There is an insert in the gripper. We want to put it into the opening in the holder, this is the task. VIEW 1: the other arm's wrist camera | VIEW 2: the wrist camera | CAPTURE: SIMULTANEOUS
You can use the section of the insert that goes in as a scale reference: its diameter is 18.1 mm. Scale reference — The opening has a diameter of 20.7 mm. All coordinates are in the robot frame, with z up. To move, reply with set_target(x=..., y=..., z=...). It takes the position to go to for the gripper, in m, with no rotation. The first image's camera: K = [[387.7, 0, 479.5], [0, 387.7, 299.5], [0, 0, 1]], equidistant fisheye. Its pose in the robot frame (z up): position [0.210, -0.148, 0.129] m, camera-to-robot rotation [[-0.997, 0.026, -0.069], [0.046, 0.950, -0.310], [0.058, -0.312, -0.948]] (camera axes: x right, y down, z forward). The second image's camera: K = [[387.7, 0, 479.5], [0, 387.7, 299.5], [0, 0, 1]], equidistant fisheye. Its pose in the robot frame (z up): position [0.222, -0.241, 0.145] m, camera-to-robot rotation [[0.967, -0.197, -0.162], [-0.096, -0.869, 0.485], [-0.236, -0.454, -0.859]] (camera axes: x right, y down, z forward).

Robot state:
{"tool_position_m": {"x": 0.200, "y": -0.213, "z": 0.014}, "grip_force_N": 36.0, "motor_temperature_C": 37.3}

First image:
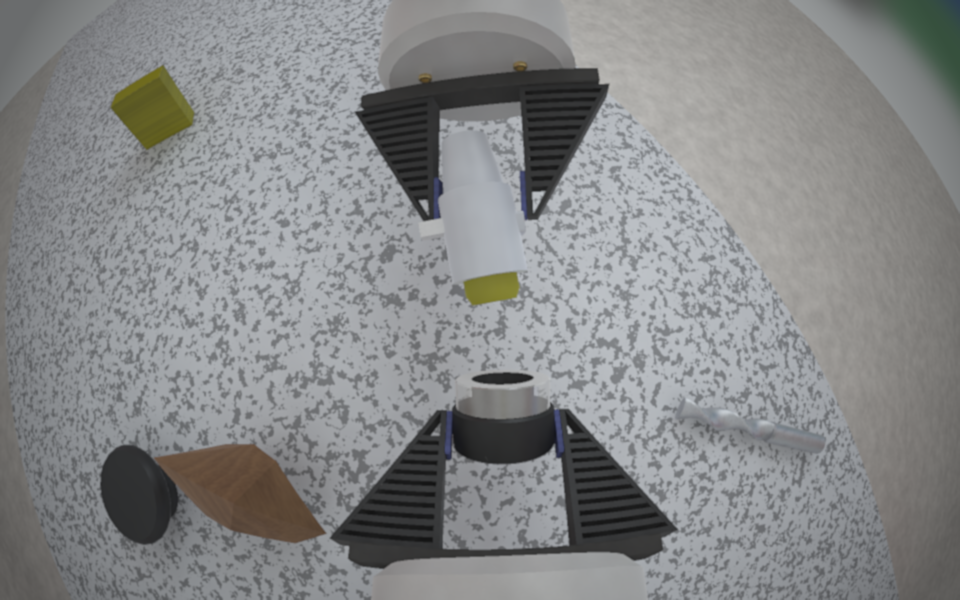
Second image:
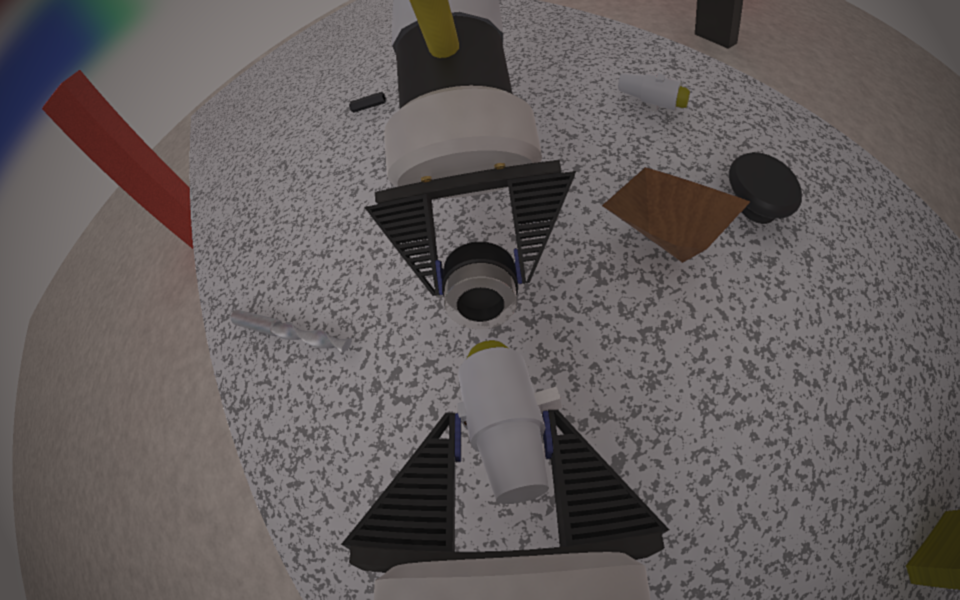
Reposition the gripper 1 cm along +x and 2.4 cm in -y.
set_target(x=0.210, y=-0.237, z=0.014)
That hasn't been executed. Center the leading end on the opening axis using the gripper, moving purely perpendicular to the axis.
set_target(x=0.198, y=-0.212, z=0.016)
